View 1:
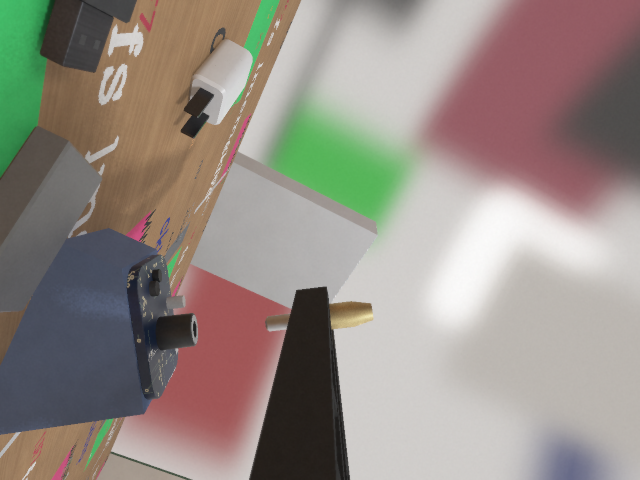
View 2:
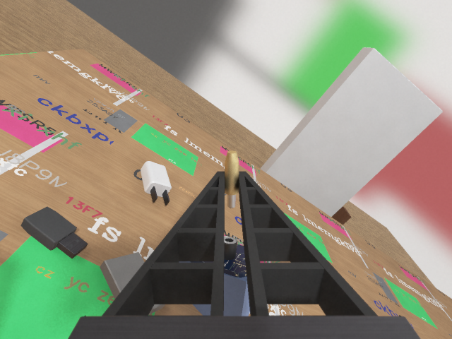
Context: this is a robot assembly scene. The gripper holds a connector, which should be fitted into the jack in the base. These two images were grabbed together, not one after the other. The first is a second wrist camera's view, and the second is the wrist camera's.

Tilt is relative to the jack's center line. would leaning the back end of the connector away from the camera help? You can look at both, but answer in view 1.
yes
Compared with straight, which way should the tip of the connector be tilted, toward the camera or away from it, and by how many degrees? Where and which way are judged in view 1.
Toward the camera, 10°
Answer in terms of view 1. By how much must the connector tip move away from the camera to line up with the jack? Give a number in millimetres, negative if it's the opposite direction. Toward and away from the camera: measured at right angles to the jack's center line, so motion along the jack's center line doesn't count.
+3.8
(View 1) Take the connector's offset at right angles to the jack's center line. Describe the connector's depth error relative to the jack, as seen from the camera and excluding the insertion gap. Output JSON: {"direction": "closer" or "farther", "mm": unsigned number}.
{"direction": "closer", "mm": 3.8}
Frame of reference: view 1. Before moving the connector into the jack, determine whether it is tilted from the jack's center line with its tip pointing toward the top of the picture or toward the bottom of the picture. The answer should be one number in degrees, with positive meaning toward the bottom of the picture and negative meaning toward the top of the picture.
0
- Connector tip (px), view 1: (266, 324)
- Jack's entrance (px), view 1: (194, 329)
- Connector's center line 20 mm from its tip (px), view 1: (320, 317)
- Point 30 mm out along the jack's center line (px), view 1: (276, 319)
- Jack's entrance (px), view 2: (229, 240)
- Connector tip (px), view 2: (231, 206)
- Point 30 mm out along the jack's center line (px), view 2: (234, 200)
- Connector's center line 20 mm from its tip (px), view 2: (231, 179)
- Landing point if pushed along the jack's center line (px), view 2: (227, 242)
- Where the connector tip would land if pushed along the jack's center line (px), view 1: (192, 333)
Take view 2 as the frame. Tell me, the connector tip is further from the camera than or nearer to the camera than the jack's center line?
Nearer
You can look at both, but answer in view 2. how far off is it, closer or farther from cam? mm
closer, 3.8 mm
